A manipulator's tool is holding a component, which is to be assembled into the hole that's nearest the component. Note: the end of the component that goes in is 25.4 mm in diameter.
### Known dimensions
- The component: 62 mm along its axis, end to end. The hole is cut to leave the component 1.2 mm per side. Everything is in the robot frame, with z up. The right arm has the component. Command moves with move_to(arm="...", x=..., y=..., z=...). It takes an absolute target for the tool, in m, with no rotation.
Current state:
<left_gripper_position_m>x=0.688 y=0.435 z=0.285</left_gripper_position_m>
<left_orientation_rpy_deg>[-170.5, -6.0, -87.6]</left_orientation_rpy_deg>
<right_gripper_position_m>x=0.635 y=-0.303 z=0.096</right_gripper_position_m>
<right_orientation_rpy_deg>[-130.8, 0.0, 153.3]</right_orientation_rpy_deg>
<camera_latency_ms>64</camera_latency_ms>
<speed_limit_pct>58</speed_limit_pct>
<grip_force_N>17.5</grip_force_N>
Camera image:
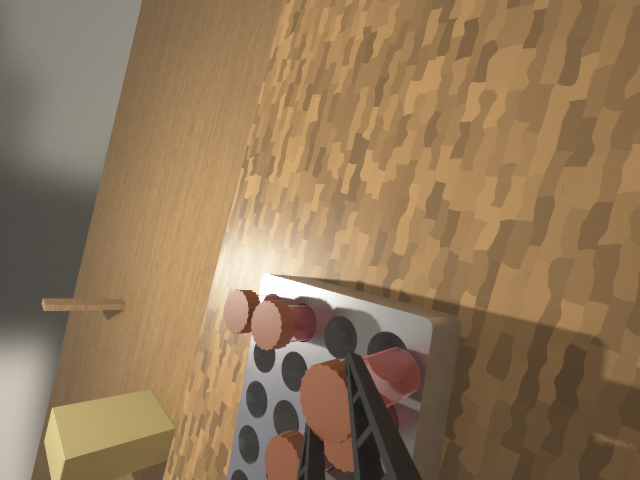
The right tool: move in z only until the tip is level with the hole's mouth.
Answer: move_to(arm="right", x=0.635, y=-0.303, z=0.095)
